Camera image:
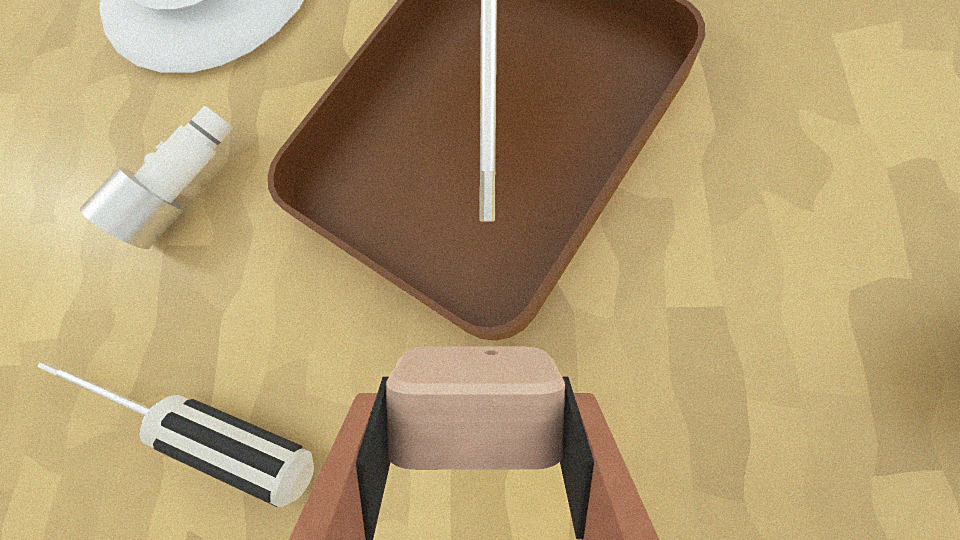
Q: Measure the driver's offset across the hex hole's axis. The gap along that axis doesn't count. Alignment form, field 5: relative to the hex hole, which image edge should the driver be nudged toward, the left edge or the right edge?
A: Right edge

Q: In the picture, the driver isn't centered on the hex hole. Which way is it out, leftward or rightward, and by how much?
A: Leftward, 1.2 mm

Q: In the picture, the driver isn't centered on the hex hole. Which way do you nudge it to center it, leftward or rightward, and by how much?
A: Rightward, 1.2 mm

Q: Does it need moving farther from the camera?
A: Yes.
